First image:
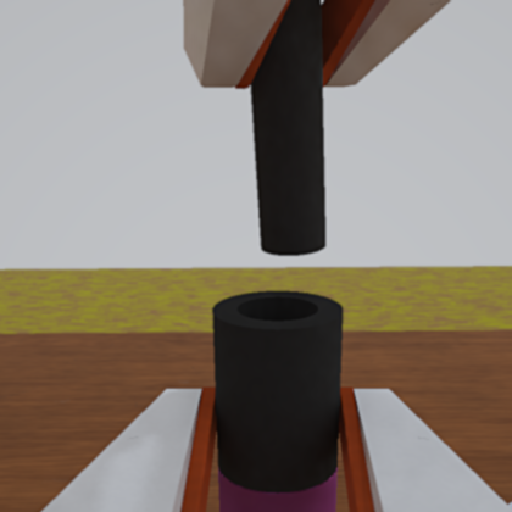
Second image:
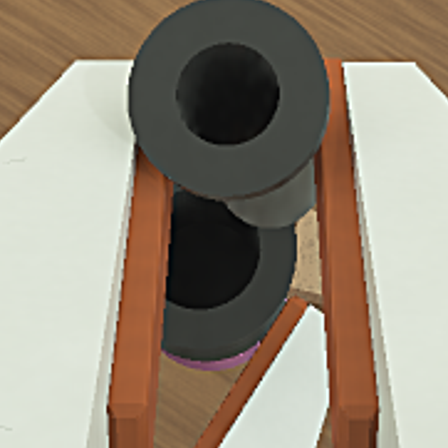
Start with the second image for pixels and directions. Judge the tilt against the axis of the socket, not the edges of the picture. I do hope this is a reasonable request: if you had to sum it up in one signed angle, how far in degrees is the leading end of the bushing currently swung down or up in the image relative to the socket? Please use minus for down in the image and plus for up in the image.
+2°
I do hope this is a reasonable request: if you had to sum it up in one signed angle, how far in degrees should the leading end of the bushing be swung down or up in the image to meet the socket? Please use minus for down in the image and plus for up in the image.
-2°
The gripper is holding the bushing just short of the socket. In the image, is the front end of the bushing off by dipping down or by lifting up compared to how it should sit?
up
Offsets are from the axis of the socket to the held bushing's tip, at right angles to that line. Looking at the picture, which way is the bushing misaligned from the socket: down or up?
Up
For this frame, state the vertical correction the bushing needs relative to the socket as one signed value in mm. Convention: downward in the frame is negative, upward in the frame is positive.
-4.7 mm
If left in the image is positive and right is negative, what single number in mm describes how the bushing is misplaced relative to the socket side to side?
-5.4 mm
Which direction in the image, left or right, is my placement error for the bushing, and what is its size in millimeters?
Right, 5.4 mm
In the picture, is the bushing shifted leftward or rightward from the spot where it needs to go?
It's shifted rightward.
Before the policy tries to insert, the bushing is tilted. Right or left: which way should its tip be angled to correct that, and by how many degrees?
Left, 5 degrees
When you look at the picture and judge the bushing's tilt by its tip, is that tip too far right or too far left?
The tip is too far right.
